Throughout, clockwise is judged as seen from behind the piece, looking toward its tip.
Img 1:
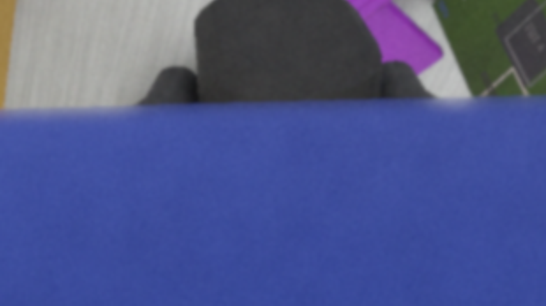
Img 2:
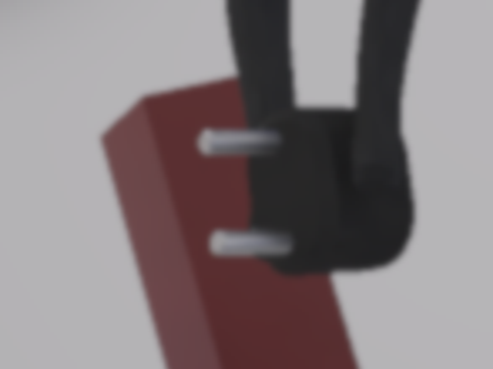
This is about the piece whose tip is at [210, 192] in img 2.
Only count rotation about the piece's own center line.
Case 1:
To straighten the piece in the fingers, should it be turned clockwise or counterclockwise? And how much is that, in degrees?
12.7° clockwise
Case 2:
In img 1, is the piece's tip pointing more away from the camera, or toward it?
away
